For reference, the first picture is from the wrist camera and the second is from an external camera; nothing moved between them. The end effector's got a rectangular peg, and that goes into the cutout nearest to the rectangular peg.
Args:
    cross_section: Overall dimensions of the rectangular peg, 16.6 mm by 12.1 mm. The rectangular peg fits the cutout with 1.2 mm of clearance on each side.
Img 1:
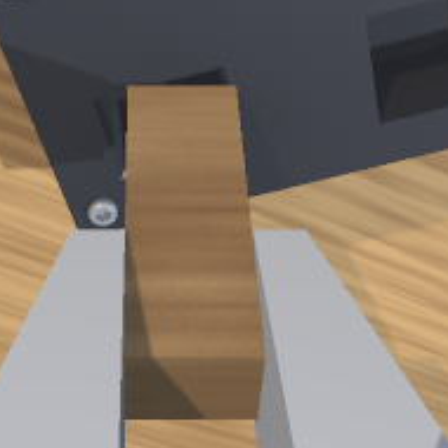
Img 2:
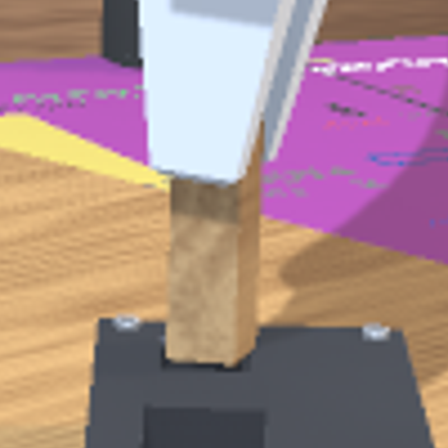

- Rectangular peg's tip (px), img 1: (180, 117)
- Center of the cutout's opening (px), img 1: (170, 124)
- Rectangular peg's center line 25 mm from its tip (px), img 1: (185, 226)
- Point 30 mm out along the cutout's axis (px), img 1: (188, 253)
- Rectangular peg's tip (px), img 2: (211, 352)
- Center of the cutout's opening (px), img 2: (203, 353)
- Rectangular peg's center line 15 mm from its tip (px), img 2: (214, 268)
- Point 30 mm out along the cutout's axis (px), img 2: (210, 187)
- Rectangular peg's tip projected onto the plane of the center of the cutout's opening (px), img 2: (211, 356)
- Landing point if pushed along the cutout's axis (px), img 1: (180, 114)
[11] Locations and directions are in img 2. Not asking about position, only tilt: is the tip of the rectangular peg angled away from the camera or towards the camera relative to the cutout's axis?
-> Towards
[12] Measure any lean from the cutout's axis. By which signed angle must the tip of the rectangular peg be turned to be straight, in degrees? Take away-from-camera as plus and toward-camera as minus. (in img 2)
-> +4°
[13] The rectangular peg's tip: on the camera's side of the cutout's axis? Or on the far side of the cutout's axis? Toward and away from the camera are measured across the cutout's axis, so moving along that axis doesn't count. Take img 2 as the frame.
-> Camera's side
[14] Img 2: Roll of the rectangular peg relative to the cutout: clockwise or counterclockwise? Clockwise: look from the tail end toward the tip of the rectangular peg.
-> Clockwise
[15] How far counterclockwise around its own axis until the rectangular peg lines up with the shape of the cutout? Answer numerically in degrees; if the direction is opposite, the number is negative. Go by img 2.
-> 15
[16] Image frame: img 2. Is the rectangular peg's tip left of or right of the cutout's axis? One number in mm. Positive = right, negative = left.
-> 1
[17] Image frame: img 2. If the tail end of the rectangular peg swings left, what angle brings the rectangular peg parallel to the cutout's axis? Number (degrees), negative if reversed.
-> -1
